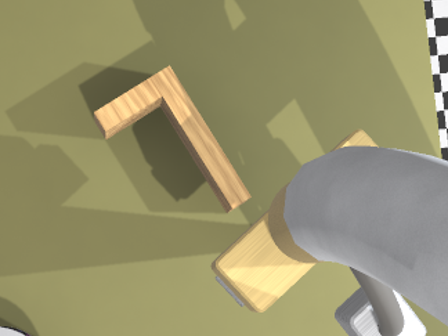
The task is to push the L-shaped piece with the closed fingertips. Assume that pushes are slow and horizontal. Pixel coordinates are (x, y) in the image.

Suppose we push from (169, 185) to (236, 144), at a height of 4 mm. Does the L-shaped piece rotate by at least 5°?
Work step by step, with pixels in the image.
In the image, it goes mostly right.
The center of mass is at (177, 131).
The push's line passes below the center of mass.
Pushing right, below the center of mass, turns it counterclockwise.
Answer: Yes.
